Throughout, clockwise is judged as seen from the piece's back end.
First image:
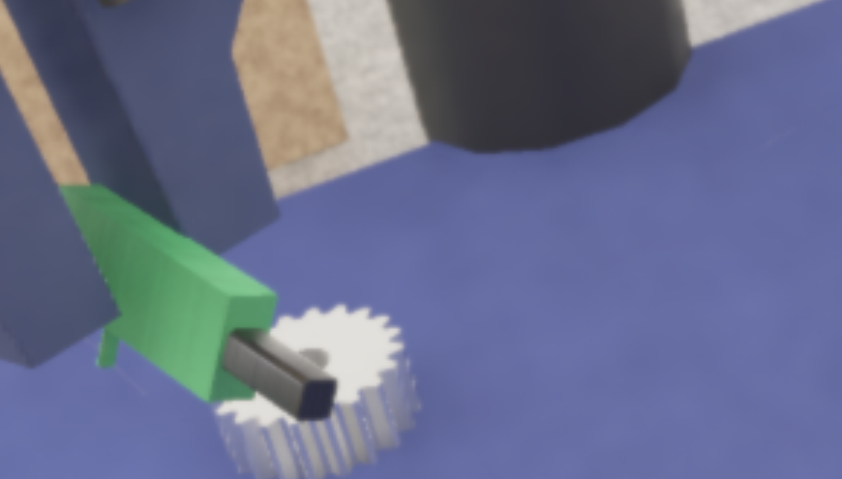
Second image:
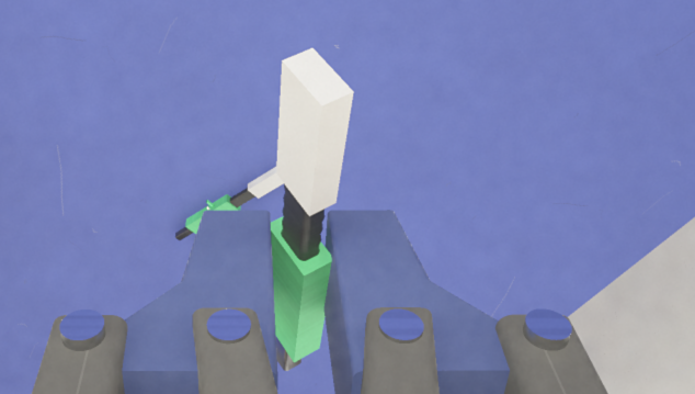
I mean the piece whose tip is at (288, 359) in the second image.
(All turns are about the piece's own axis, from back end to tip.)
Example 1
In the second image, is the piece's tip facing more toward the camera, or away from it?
away

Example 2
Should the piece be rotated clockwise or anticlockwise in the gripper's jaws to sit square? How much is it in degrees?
clockwise, 30 deg

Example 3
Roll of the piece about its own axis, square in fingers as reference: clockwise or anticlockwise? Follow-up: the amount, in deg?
anticlockwise, 30 deg

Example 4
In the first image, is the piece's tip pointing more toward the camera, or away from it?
toward
